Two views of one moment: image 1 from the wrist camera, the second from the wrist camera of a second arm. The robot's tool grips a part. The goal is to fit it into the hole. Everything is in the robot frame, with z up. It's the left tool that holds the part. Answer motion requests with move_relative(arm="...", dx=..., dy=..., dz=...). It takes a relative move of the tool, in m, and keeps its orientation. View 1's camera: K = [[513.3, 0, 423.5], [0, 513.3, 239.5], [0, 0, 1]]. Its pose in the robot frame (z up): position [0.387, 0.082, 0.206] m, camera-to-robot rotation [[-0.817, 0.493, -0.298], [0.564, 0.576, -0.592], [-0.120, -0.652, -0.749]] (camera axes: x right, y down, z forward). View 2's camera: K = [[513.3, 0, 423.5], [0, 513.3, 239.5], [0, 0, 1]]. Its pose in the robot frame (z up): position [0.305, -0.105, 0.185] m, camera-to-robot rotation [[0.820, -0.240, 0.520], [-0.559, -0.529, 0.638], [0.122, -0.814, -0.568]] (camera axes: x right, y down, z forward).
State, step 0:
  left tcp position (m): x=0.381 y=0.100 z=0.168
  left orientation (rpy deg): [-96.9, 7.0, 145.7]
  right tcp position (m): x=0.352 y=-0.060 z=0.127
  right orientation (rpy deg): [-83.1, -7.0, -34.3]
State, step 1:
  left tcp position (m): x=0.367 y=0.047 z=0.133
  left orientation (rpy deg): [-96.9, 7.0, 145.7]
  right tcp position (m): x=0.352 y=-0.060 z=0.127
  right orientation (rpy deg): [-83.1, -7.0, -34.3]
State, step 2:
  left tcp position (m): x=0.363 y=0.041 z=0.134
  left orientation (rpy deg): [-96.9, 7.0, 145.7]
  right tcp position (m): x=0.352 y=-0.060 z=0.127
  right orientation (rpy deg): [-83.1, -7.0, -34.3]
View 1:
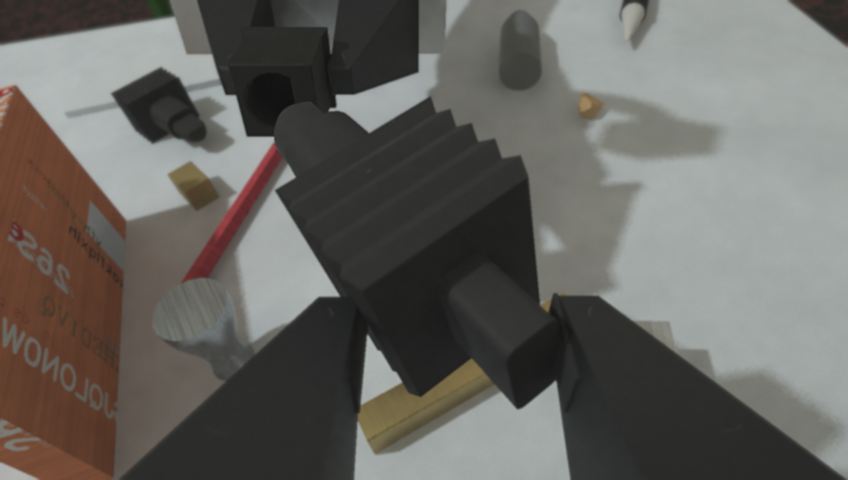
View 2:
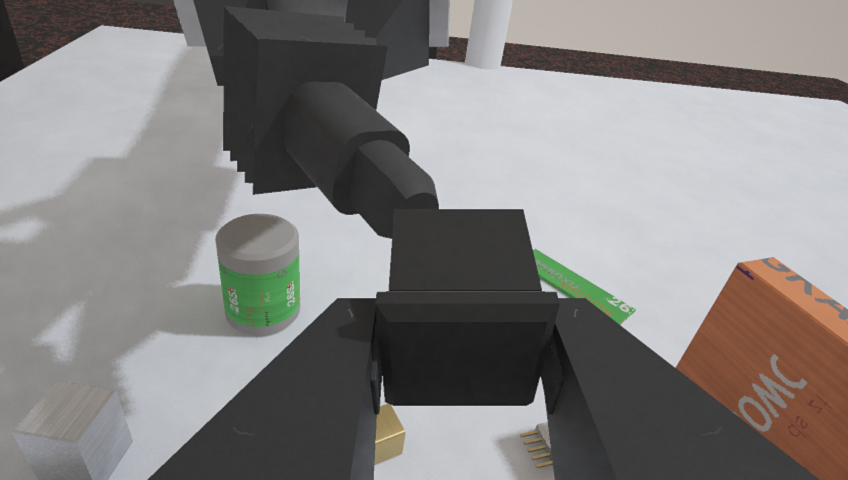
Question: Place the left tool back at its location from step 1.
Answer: move_relative(arm="left", dx=0.004, dy=0.006, dz=-0.001)

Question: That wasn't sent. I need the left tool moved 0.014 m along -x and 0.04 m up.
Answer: move_relative(arm="left", dx=-0.014, dy=0.000, dz=0.040)

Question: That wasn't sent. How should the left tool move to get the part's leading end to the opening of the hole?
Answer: move_relative(arm="left", dx=0.000, dy=-0.014, dz=0.000)
